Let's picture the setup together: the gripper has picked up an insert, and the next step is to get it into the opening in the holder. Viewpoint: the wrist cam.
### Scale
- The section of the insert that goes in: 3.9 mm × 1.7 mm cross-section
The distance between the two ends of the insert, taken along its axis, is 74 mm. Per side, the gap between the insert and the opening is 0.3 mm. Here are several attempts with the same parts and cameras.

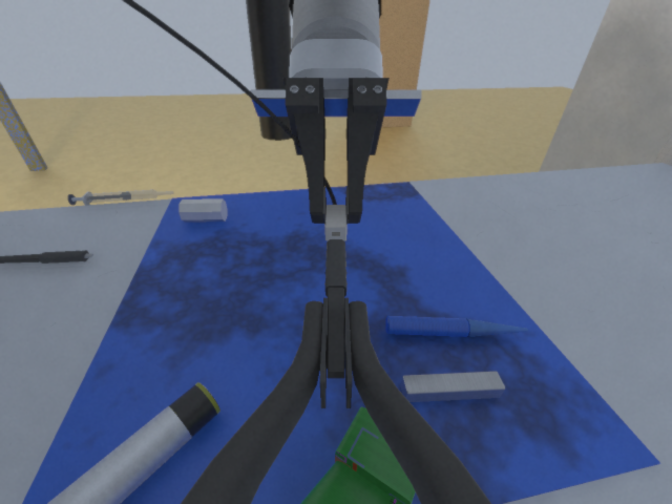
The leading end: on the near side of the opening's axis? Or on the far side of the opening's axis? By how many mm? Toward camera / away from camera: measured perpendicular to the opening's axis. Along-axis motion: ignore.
0.0 mm
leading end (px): (335, 240)
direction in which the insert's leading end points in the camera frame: [0.00, -0.58, 0.81]
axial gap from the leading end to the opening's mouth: 5.7 mm

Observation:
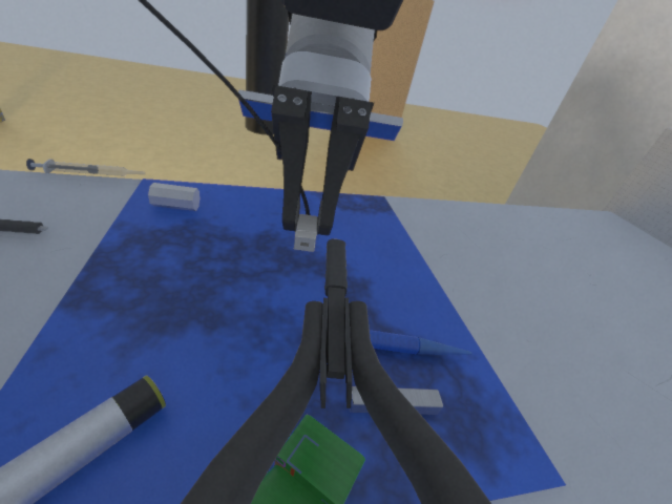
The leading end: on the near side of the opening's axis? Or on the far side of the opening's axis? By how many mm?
near side, 8.4 mm
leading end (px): (336, 240)
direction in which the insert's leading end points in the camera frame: [0.00, -0.58, 0.81]
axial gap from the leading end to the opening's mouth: 6.7 mm

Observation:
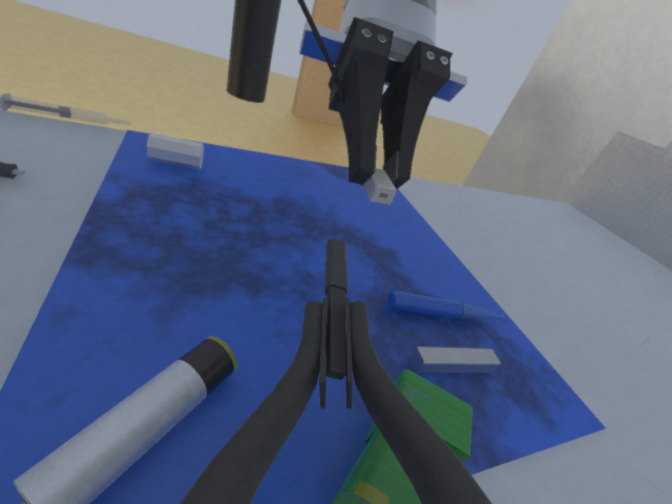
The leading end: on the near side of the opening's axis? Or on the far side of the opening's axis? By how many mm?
far side, 9.1 mm
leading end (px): (336, 240)
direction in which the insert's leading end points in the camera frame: [0.00, -0.58, 0.81]
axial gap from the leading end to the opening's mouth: 9.5 mm

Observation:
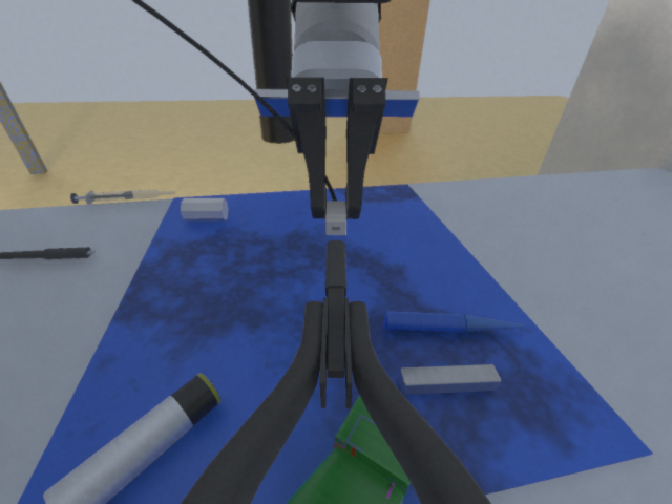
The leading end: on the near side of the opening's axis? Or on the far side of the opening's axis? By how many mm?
far side, 1.2 mm
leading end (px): (335, 241)
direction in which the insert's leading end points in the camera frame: [0.00, -0.57, 0.82]
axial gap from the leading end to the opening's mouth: 10.9 mm

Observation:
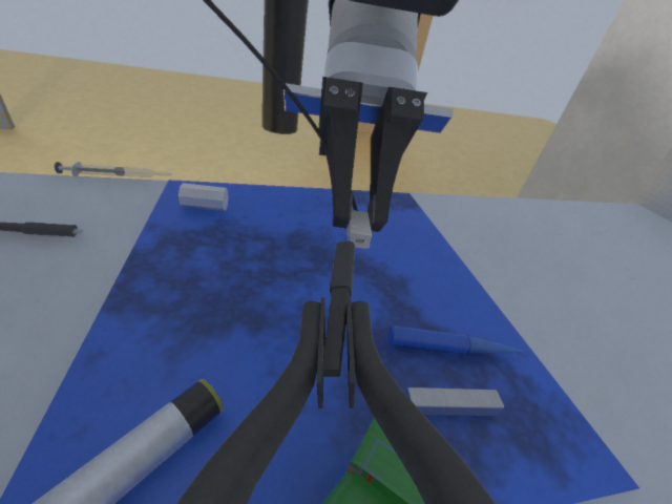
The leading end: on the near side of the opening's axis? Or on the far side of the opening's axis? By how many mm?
near side, 1.6 mm
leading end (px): (346, 242)
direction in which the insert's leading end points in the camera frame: [0.09, -0.56, 0.83]
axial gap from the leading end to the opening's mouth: 3.0 mm

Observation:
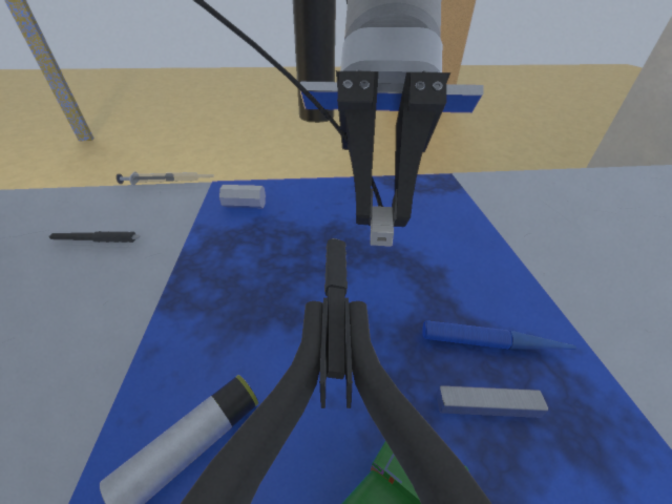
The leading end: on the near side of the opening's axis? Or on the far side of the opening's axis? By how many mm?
far side, 1.0 mm
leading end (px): (335, 240)
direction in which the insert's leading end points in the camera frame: [0.00, -0.58, 0.81]
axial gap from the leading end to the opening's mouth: 2.4 mm

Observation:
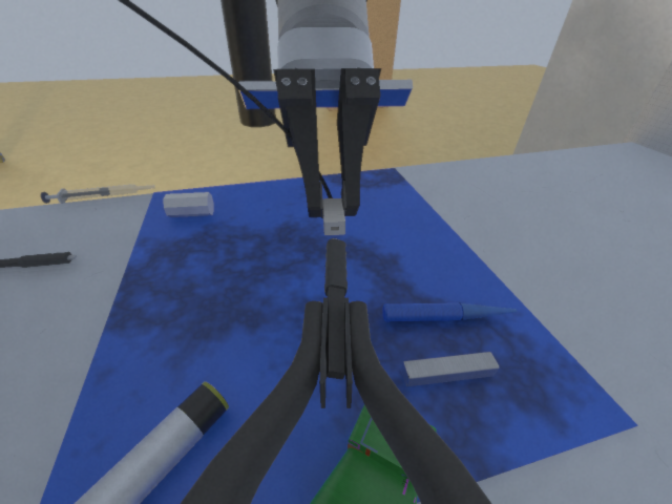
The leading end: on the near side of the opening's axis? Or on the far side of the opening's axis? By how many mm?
far side, 1.2 mm
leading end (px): (335, 240)
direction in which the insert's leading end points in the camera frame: [0.00, -0.58, 0.81]
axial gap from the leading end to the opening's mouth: 8.5 mm

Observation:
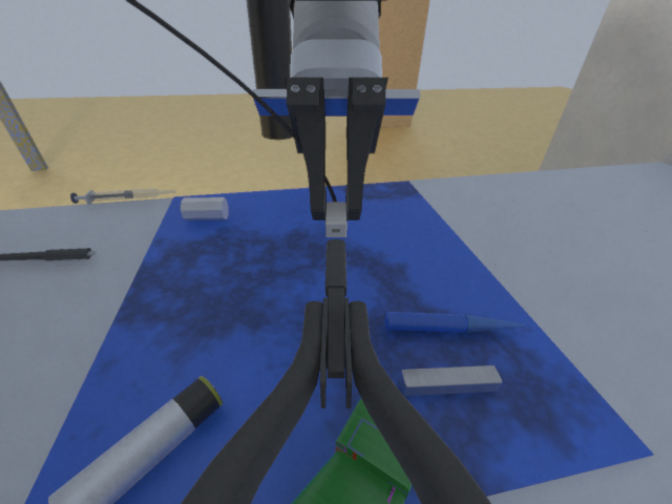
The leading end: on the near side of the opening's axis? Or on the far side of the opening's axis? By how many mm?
near side, 0.1 mm
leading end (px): (335, 240)
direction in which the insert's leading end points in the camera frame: [0.00, -0.58, 0.81]
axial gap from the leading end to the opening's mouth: 9.4 mm
